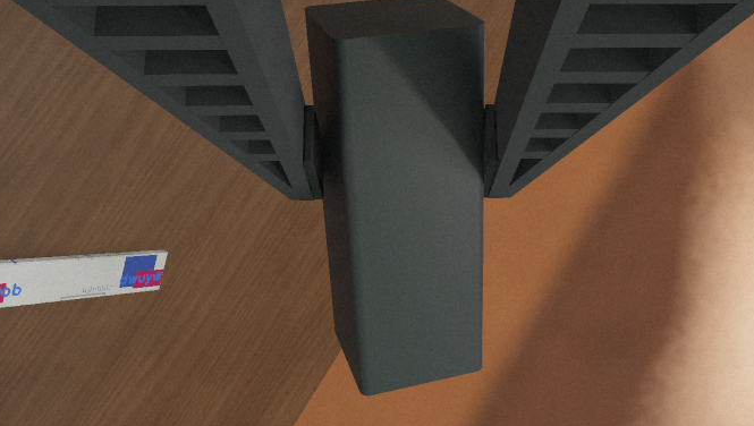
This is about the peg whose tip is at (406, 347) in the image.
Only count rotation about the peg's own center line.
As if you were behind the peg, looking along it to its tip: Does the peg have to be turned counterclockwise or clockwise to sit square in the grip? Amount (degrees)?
16° clockwise
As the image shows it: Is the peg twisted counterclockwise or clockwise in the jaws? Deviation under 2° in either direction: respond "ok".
Counterclockwise
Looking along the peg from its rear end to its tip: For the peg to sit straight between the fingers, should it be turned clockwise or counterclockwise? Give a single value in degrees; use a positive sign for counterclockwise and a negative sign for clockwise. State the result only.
-16
